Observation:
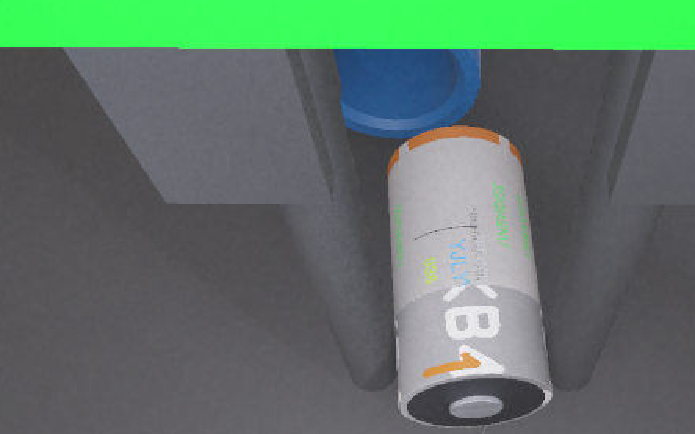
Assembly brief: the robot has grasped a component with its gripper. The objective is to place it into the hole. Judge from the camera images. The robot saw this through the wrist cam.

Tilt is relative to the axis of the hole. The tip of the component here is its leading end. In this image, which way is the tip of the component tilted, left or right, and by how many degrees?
Left, 4.6 degrees
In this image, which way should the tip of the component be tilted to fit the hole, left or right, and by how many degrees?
Right, 4.6 degrees
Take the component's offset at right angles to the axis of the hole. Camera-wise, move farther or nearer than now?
Nearer
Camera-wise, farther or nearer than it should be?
Farther
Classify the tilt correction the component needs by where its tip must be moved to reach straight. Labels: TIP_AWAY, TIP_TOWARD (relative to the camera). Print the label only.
TIP_TOWARD
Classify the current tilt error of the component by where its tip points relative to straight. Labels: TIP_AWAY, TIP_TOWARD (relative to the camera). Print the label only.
TIP_AWAY
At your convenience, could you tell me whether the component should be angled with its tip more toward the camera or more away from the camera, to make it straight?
Toward
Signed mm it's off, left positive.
-17 mm
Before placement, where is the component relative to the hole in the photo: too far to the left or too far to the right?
It's too far to the right.
